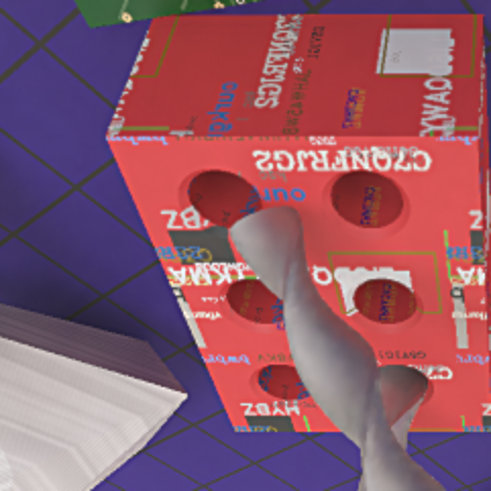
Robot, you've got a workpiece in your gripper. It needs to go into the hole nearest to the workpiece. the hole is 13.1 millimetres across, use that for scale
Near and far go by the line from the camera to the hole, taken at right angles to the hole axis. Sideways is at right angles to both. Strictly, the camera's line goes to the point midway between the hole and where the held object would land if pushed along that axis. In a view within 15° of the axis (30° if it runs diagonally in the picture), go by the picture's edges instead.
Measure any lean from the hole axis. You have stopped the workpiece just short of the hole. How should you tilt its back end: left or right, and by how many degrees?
Left, 29°
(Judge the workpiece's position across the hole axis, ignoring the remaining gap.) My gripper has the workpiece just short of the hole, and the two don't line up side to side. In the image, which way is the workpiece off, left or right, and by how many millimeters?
Right, 7.1 mm
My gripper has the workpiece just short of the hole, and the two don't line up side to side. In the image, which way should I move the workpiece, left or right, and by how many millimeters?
Left, 7.1 mm
